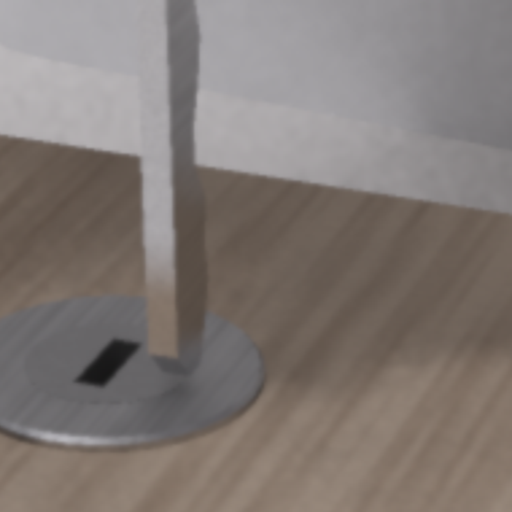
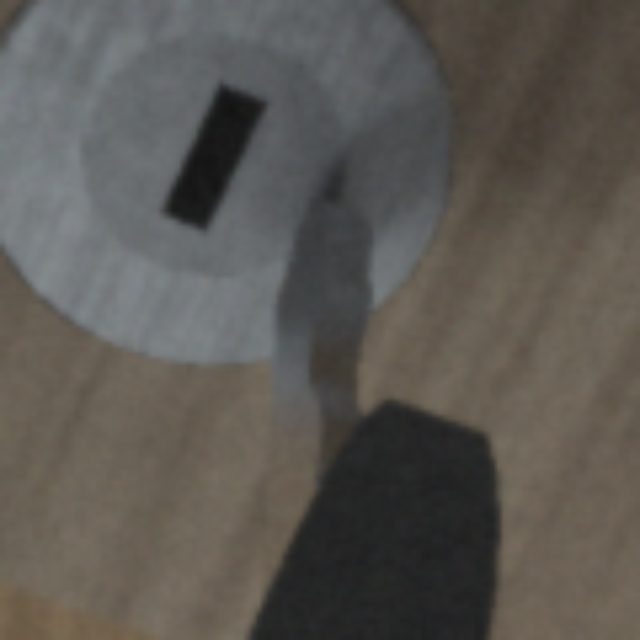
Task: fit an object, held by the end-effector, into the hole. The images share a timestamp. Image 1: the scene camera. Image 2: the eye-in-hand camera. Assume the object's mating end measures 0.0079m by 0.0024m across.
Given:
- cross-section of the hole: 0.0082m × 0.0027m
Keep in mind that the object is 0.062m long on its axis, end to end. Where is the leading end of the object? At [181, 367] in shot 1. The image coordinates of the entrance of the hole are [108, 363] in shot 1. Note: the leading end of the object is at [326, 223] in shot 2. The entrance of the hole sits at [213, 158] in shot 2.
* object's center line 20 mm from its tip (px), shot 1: [174, 138]
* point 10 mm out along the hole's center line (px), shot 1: [106, 252]
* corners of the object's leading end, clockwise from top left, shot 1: [172, 359], [200, 363], [190, 376], [162, 372]
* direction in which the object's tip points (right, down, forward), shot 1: [0.04, 0.93, 0.38]
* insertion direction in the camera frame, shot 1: [0.02, 0.92, 0.39]
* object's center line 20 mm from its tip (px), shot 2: [322, 411]
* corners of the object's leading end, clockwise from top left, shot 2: [313, 196], [356, 212], [338, 250], [296, 234]
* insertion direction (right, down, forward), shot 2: [0.00, -0.50, 0.87]
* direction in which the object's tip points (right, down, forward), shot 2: [0.02, -0.49, 0.87]
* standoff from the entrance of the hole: 1.2 mm
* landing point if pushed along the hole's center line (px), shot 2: [325, 213]
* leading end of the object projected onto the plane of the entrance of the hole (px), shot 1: [181, 380]

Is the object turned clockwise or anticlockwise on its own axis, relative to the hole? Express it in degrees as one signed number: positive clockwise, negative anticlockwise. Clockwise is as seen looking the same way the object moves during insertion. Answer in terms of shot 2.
-2

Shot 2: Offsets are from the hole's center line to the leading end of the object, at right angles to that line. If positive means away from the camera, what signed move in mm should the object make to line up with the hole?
-3.1 mm

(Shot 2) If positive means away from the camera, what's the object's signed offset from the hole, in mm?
+3.1 mm

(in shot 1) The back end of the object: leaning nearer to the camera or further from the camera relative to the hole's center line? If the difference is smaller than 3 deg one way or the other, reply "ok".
ok
